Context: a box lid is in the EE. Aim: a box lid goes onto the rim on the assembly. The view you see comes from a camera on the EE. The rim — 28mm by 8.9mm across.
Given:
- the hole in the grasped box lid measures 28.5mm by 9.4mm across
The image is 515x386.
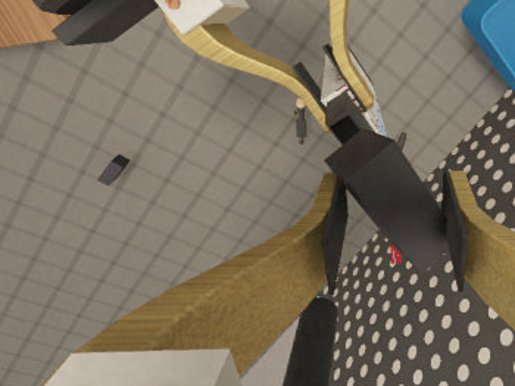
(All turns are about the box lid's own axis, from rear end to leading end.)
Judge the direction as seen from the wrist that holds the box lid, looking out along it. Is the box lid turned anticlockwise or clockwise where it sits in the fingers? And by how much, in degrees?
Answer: 33° anticlockwise
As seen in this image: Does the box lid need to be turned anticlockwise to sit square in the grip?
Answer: no
